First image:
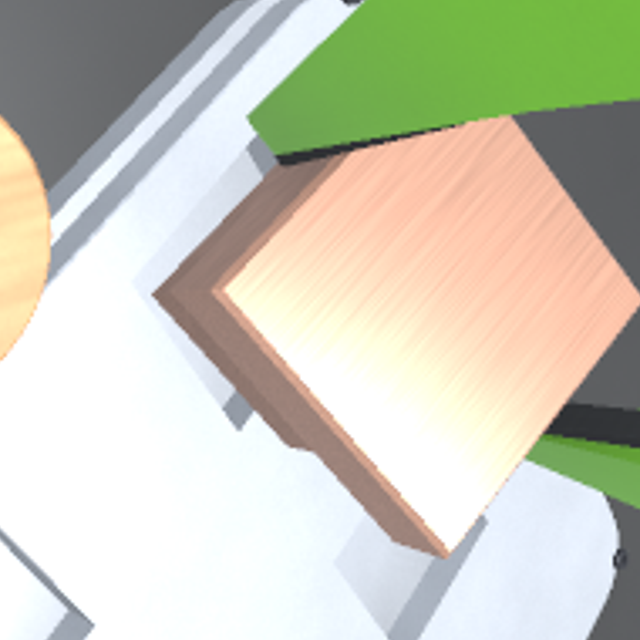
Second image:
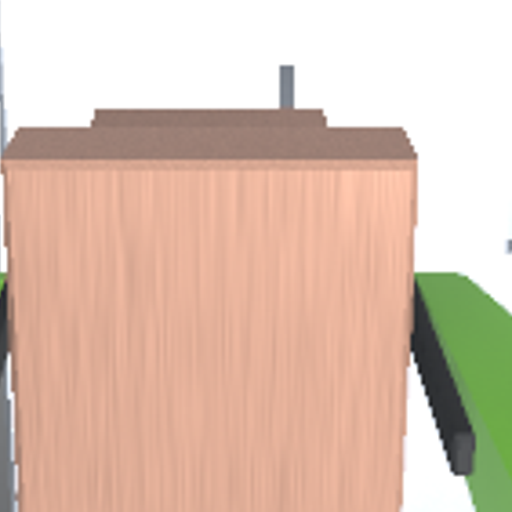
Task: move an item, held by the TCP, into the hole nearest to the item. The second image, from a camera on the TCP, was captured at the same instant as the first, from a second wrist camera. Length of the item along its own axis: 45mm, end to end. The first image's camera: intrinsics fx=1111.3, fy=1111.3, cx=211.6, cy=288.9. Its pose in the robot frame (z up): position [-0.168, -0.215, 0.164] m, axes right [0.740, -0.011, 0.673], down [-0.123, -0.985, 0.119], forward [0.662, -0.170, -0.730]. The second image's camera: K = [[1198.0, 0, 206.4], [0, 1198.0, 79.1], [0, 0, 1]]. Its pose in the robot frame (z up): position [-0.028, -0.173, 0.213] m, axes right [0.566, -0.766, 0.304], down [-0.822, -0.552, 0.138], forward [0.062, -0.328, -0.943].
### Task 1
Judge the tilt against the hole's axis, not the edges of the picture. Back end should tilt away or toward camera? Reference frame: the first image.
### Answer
away
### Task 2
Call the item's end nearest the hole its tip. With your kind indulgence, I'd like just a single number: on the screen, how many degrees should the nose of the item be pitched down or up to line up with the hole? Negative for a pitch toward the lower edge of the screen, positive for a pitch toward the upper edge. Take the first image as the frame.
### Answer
+5°
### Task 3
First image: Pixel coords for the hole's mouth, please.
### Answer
x=250, y=281
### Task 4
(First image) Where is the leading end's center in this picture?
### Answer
x=288, y=297
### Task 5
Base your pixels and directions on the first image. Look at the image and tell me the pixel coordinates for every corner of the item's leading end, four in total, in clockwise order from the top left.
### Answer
x=290, y=149, x=412, y=300, x=287, y=446, x=150, y=294
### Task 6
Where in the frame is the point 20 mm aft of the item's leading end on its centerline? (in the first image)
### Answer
x=352, y=296
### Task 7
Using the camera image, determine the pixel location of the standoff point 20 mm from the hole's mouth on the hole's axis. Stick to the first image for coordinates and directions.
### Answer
x=335, y=295
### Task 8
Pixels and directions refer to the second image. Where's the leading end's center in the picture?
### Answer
x=209, y=213
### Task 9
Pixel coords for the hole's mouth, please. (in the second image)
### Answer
x=188, y=186
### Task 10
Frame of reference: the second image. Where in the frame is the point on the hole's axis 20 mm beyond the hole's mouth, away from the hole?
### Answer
x=226, y=215
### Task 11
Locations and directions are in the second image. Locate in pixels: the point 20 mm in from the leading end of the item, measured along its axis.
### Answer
x=209, y=266
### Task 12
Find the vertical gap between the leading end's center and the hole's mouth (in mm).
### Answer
10.8
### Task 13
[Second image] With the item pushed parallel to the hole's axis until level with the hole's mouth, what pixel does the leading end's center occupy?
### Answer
x=189, y=197
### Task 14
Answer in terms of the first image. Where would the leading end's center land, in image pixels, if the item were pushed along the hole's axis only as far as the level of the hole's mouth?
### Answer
x=244, y=290
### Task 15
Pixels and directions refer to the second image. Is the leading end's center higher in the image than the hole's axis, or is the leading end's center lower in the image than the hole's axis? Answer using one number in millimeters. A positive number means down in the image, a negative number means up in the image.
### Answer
2.0
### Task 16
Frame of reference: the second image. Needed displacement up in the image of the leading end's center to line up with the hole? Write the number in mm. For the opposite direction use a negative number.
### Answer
2.0
